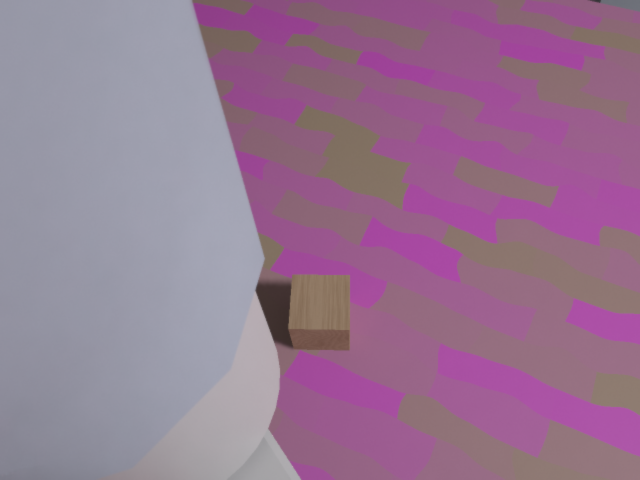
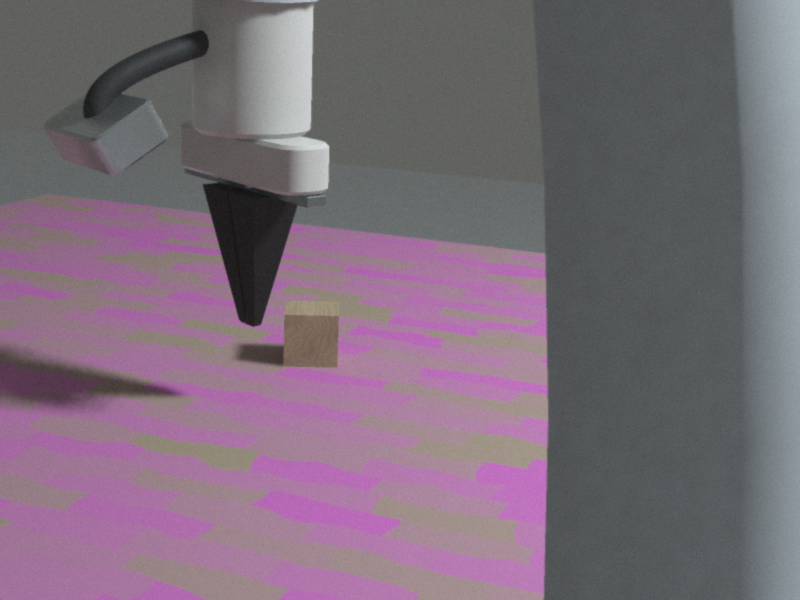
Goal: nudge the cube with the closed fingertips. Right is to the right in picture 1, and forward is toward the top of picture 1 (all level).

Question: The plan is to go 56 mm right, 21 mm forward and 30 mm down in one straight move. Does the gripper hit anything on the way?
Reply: No.
